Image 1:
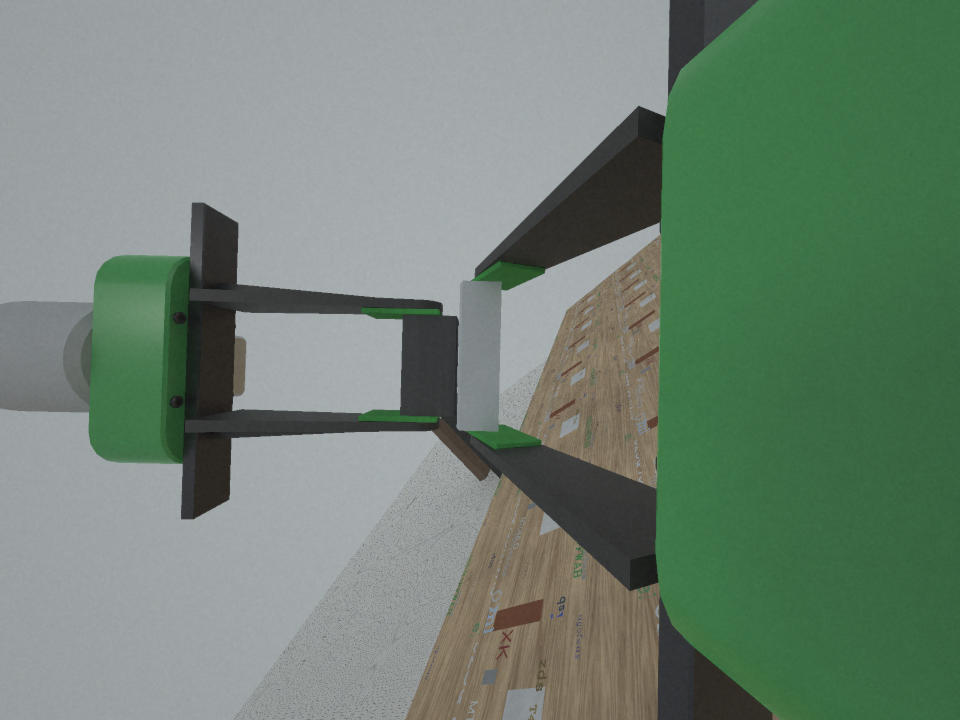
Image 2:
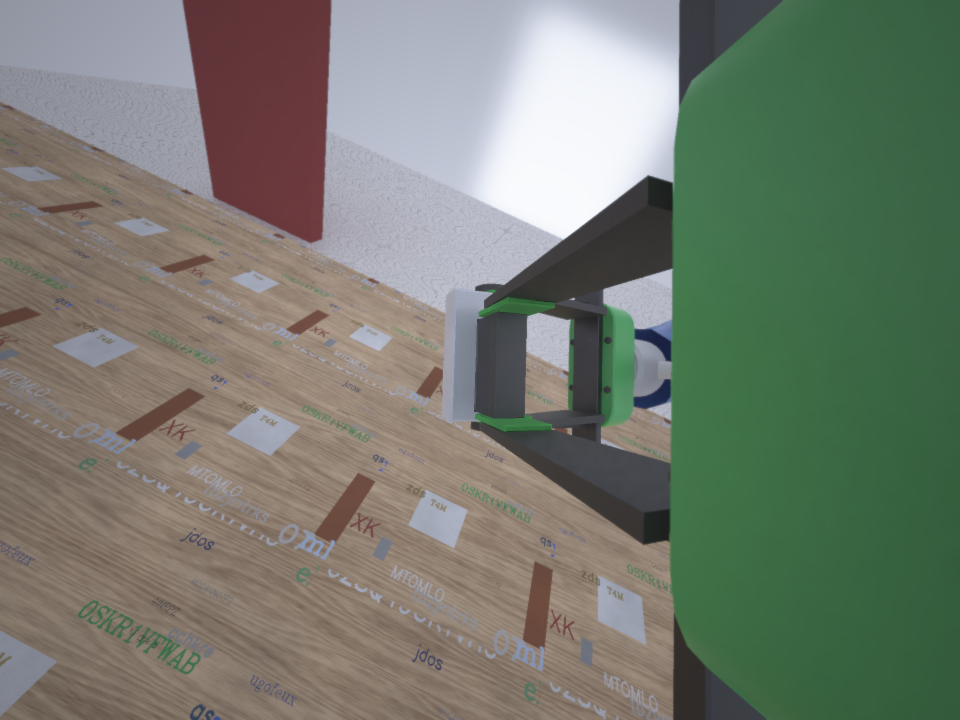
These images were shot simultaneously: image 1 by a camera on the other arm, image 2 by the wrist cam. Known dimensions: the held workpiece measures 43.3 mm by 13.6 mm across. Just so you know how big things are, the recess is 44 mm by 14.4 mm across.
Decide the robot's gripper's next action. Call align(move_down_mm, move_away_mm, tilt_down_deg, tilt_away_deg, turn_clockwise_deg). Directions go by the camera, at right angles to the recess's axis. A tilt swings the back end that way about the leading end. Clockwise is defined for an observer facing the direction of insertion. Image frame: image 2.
align(0.0, 0.0, 0, 0, 0)
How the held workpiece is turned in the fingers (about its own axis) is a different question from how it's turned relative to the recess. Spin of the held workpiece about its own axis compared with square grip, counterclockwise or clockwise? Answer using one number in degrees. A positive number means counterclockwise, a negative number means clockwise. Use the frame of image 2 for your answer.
0
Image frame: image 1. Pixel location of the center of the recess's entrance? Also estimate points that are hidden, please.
[459, 366]
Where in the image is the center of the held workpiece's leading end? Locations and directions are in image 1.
[456, 366]
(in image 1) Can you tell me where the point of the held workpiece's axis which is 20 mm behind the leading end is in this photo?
[412, 365]
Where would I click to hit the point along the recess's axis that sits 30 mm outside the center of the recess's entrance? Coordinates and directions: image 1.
[392, 364]
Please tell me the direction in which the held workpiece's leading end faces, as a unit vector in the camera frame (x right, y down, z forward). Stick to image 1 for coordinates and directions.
[1.00, 0.02, 0.01]
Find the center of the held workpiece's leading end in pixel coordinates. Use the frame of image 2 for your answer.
[490, 365]
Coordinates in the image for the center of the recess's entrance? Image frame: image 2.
[489, 365]
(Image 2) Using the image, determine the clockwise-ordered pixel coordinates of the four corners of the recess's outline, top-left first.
[476, 319], [504, 321], [502, 411], [473, 412]
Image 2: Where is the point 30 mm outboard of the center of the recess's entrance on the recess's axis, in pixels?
[517, 365]
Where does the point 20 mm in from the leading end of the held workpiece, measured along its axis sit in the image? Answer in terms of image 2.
[507, 365]
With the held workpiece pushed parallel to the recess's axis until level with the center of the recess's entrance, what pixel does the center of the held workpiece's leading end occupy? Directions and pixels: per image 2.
[489, 365]
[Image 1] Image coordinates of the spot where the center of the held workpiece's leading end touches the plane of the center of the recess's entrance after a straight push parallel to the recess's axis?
[459, 366]
